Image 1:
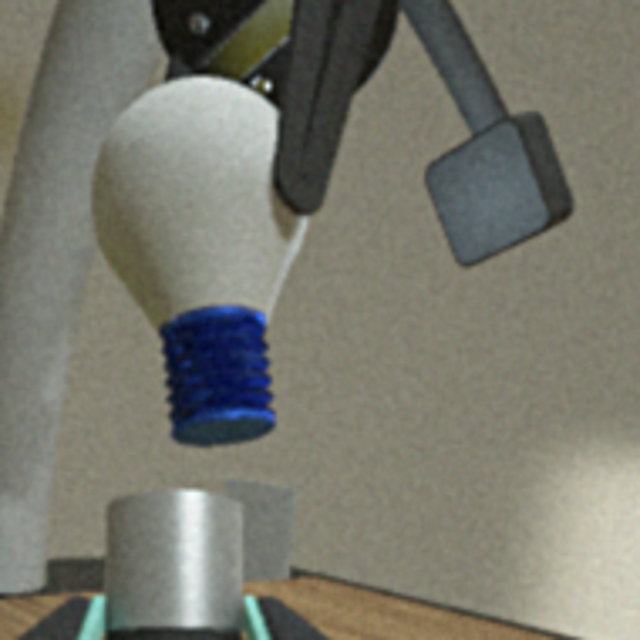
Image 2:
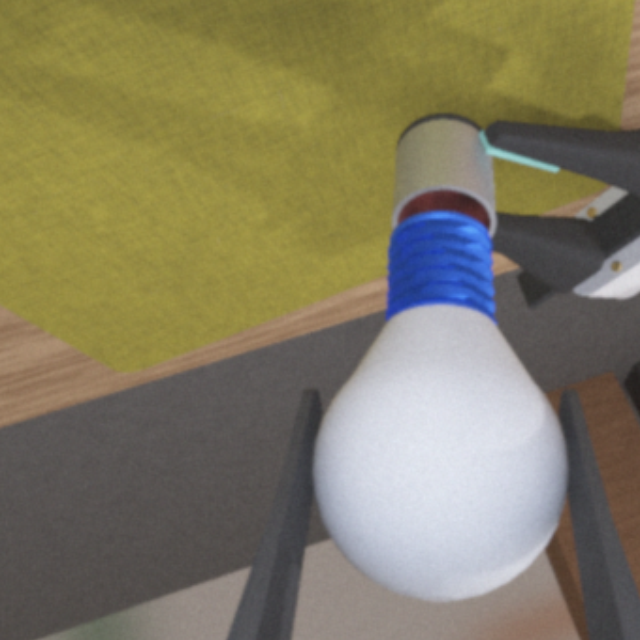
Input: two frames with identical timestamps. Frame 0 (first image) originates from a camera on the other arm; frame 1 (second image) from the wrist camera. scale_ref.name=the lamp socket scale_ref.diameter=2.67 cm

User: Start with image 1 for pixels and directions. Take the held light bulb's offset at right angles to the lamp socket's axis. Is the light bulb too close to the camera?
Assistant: No.
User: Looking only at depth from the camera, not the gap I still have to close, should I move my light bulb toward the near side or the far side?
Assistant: Toward the near side.
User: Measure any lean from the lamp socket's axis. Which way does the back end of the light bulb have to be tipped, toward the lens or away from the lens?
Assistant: Away from the lens
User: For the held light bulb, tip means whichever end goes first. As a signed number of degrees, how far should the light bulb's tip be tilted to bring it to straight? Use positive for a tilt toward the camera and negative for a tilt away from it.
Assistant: +4.5°
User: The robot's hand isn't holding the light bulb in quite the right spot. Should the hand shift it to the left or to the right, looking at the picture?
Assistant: It should shift it to the left.
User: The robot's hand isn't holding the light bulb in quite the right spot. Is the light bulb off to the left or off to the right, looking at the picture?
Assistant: It's off to the right.
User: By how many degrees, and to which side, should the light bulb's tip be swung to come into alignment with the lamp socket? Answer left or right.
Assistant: 5.3 degrees, left
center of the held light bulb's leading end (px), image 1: (223, 434)
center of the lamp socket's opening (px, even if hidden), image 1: (173, 508)
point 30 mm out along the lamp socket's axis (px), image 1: (173, 378)
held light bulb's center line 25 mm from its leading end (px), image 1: (212, 332)
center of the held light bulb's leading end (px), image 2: (440, 241)
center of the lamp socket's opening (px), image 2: (444, 224)
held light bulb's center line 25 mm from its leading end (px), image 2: (440, 330)
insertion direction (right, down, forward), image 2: [0.00, -0.84, 0.55]
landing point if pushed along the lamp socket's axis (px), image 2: (440, 182)
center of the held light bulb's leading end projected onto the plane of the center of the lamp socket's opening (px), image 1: (224, 520)
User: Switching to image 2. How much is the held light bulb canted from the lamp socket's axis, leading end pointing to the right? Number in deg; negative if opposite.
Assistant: 0.0
